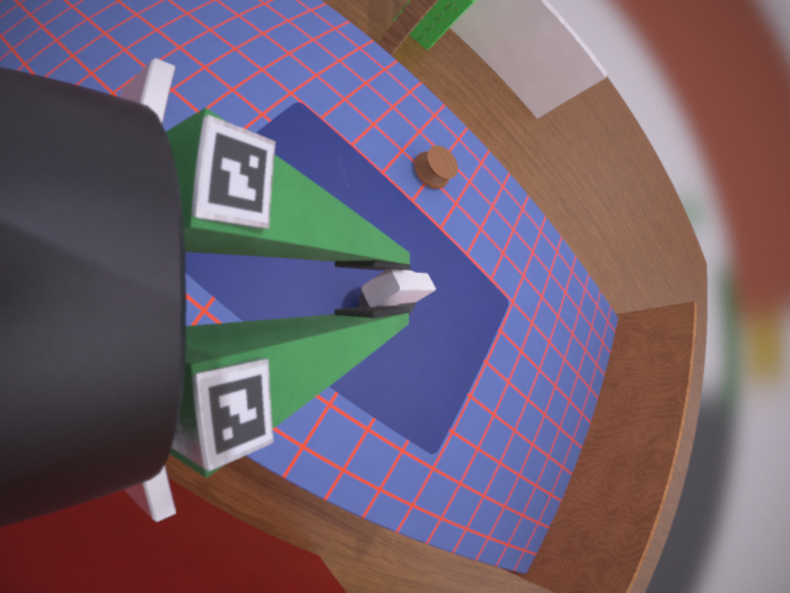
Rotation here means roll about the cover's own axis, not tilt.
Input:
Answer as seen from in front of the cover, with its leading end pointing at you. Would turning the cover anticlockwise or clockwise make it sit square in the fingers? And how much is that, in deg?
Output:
Anticlockwise, 31 deg

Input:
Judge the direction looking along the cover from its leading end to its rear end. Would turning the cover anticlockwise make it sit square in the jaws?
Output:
Yes

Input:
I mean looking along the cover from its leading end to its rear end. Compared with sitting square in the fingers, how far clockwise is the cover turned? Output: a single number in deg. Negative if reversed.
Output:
31

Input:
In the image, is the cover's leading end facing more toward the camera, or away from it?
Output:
Away
